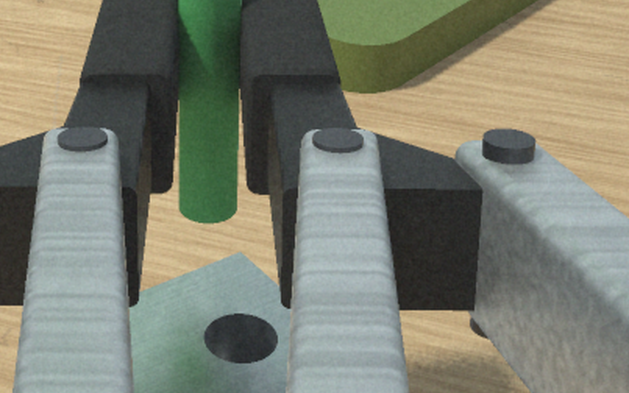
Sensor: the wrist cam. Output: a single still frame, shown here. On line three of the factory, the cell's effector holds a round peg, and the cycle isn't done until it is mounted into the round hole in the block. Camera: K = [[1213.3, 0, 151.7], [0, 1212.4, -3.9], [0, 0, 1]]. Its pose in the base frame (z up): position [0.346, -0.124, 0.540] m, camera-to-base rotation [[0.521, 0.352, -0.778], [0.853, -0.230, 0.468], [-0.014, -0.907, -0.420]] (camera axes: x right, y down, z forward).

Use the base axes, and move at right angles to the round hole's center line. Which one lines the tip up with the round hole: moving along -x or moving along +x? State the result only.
+x
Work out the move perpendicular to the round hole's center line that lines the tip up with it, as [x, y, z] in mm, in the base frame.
[13.3, -3.5, 0.0]
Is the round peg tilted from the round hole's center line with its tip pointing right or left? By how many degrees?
0 degrees
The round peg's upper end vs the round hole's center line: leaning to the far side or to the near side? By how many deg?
1 degree to the far side
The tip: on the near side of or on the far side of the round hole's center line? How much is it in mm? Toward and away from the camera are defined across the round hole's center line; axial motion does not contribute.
13 mm to the far side
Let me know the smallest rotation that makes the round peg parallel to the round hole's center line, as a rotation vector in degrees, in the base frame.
[1, 1, 0]
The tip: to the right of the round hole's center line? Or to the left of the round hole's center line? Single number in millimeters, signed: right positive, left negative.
-5
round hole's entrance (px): (240, 337)
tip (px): (207, 207)
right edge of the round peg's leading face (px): (237, 207)
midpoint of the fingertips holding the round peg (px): (209, 39)
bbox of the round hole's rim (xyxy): [203, 313, 278, 363]
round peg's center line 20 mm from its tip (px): (209, 79)
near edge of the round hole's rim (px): (241, 363)
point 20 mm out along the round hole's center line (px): (243, 213)
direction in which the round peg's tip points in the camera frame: [0.01, 0.92, 0.40]
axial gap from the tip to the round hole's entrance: 12 mm
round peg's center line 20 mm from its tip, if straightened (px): (208, 80)
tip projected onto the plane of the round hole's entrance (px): (207, 276)
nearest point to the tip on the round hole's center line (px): (242, 265)
